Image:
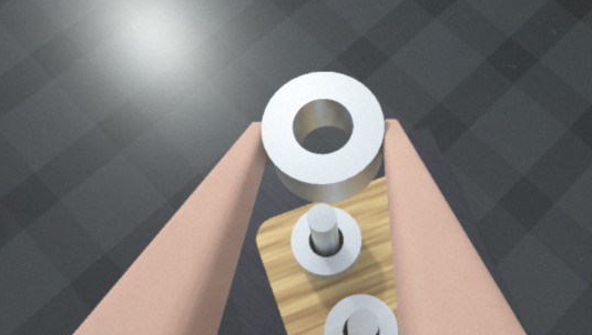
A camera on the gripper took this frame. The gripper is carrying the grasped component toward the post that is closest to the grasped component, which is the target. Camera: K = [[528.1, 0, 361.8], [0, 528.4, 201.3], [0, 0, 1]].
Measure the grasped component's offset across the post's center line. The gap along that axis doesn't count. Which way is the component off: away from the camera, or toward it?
away

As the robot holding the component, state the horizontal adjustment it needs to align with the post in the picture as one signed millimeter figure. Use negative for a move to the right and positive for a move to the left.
+4.5 mm

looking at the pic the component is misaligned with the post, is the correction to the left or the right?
to the left

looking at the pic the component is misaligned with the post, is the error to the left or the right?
to the right
